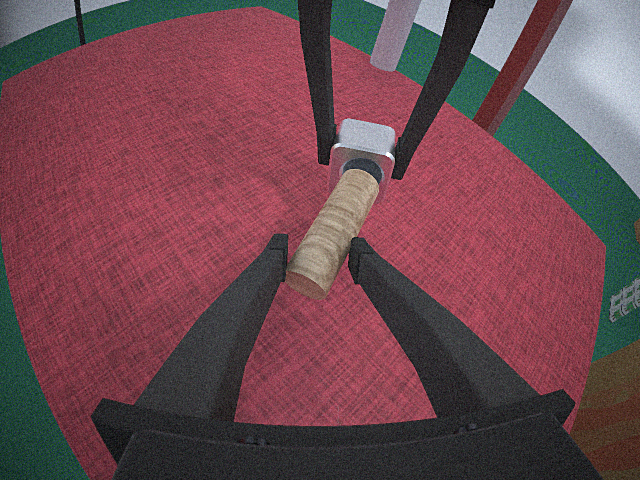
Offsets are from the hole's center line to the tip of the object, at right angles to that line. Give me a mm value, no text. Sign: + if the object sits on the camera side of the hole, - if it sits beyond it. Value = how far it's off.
2
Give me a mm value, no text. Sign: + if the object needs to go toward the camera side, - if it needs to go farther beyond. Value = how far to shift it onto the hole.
-2
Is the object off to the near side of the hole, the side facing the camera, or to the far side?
near
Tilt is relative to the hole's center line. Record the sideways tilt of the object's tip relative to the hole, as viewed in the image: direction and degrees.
Right, 13.7°
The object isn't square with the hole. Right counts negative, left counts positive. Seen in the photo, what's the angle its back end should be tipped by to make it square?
-13.7°
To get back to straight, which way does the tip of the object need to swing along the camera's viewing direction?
Away from the camera
